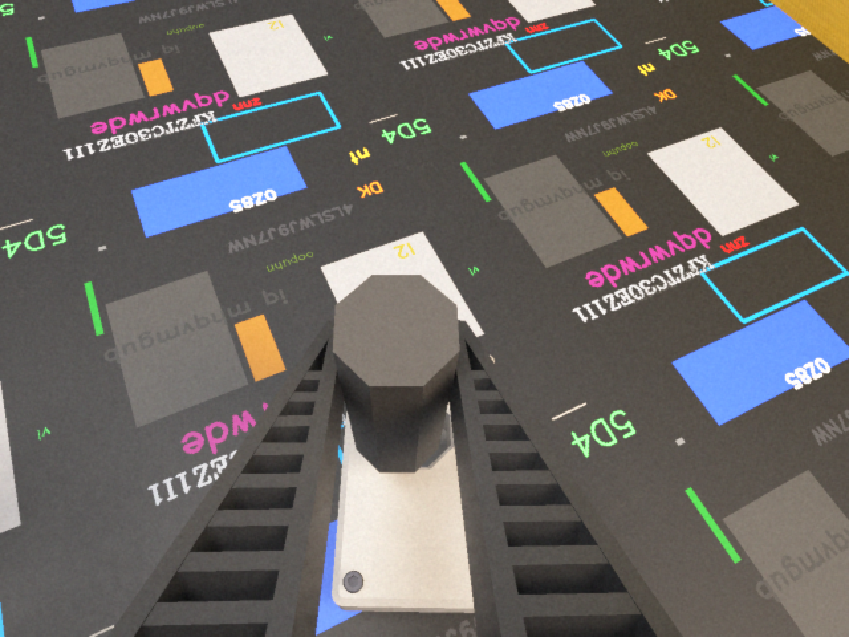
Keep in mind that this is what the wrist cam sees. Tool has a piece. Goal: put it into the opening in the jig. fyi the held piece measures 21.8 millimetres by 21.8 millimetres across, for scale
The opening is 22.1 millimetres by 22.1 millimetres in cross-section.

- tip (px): (397, 432)
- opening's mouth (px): (413, 428)
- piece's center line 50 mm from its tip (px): (396, 355)
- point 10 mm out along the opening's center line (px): (414, 415)
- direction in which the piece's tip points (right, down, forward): [-0.04, 0.47, 0.88]
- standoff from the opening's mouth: 13.0 mm
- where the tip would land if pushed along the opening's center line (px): (397, 447)
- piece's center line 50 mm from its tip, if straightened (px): (400, 344)
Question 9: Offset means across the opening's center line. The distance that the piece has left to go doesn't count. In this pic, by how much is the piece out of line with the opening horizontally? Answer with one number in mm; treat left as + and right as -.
+4.3 mm
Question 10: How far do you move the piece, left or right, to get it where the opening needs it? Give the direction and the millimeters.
4.3 mm right
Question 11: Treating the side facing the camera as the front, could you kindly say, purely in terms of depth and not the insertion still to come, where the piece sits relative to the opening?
In front of it
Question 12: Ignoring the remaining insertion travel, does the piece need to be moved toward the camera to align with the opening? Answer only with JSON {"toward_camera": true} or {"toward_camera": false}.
{"toward_camera": false}
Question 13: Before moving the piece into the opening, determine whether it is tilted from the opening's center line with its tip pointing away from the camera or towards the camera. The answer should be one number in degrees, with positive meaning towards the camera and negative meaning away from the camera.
-3
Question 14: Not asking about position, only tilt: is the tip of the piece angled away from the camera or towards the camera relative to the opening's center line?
away
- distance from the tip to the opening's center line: 7.5 mm
